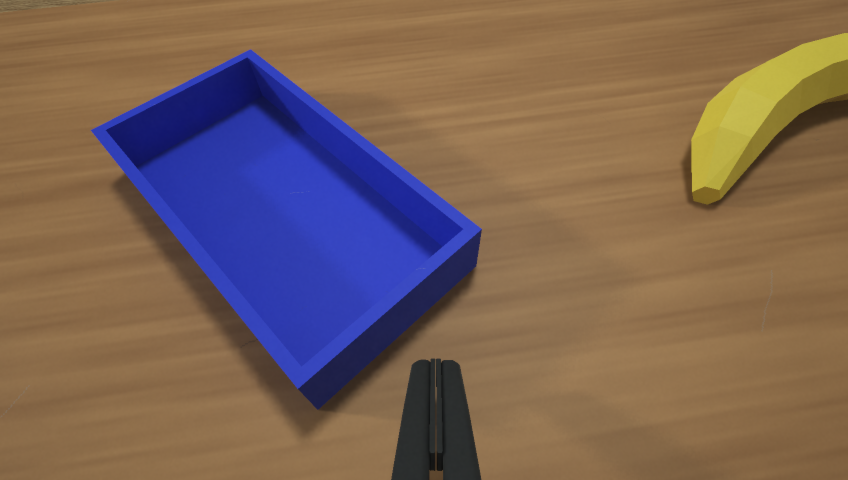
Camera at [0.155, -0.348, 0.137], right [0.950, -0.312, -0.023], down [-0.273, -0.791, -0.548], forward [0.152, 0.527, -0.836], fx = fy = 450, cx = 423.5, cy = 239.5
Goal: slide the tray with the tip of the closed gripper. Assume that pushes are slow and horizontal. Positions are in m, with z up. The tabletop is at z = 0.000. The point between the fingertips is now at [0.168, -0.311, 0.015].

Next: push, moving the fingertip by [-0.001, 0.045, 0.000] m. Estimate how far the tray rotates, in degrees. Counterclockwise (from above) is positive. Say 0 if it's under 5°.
9

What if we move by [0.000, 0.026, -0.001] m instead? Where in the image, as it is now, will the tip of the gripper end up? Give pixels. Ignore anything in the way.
[408, 288]

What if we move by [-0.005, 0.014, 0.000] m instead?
[402, 325]
